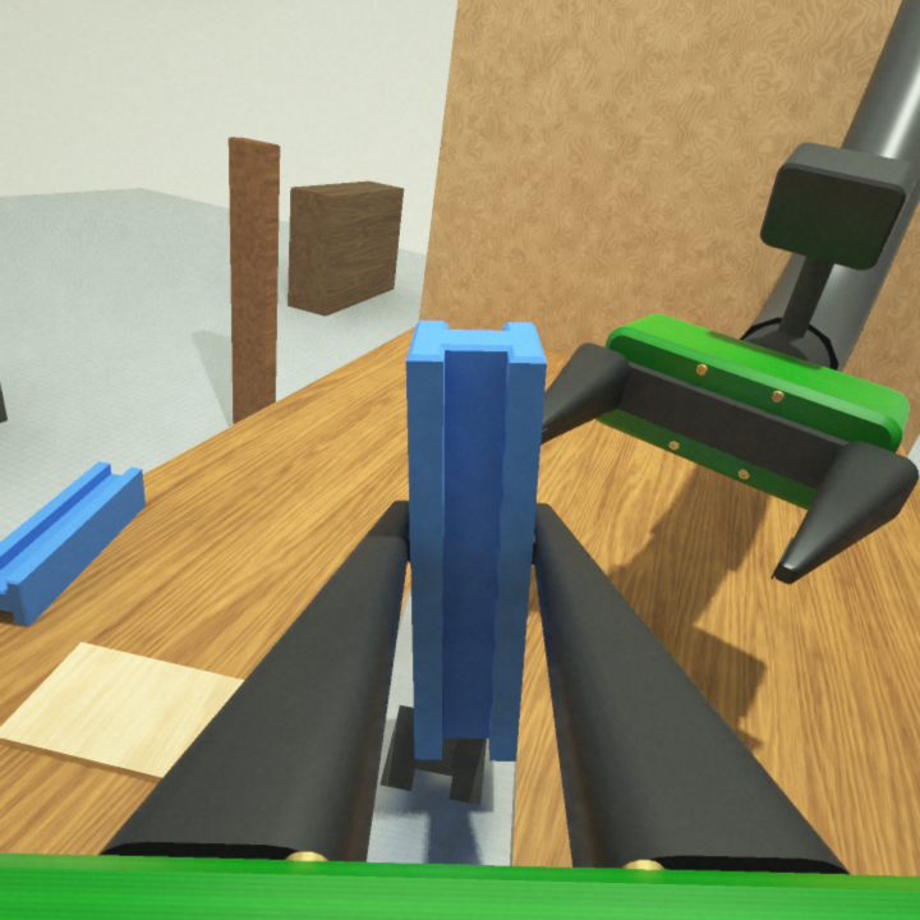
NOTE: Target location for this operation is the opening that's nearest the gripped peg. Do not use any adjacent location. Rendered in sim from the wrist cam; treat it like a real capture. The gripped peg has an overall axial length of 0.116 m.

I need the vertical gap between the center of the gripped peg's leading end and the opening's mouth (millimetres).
17.2 mm

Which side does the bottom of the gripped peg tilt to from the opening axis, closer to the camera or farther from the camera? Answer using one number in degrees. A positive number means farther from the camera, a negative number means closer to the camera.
-0.6

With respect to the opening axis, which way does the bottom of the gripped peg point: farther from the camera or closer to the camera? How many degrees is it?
closer, 0.6°

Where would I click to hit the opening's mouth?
(437, 751)

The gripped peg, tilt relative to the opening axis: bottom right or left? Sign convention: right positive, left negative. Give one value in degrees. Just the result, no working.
+7.8

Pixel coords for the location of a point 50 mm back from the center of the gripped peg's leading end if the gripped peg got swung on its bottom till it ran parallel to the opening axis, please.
(495, 590)

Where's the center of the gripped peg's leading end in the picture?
(465, 722)

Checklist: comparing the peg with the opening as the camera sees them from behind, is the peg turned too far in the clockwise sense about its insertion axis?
No

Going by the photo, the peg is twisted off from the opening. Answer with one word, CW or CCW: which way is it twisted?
CCW

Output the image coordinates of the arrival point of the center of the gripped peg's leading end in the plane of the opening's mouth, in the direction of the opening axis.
(457, 760)

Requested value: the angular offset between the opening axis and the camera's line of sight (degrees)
38.2°

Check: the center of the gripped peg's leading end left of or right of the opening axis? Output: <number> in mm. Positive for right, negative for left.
+6.6

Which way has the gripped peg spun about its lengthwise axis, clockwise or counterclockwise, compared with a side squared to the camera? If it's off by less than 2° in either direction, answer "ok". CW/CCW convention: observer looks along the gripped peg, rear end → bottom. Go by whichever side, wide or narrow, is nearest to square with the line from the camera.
ok

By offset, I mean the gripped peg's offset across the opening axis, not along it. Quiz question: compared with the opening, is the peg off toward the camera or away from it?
Toward it

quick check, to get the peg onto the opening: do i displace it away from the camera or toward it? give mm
away from the camera, 1.5 mm
